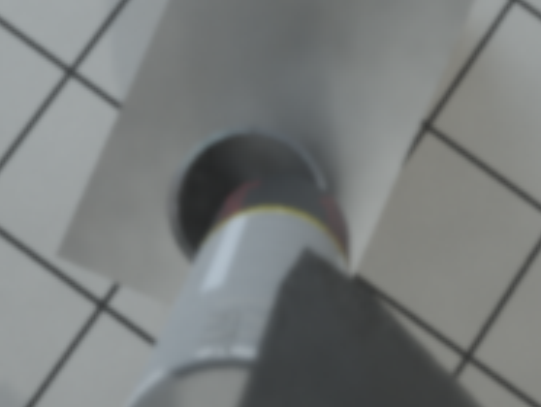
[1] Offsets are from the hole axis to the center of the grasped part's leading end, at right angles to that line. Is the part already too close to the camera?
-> No
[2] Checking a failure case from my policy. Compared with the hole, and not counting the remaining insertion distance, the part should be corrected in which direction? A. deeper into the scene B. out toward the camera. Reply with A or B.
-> B
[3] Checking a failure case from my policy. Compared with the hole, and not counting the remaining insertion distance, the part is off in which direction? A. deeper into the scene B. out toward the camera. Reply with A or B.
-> A
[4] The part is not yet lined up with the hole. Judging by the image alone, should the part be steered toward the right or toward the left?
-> Toward the left
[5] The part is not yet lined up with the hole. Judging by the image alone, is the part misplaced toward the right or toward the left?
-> Toward the right
